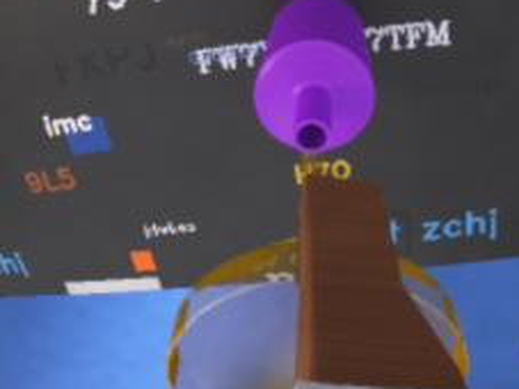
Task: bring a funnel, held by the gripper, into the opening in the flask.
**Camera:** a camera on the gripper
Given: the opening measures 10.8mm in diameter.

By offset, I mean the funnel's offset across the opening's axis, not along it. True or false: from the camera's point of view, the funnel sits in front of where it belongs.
True
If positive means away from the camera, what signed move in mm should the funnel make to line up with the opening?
+4.1 mm
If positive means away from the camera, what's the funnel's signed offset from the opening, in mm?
-4.1 mm
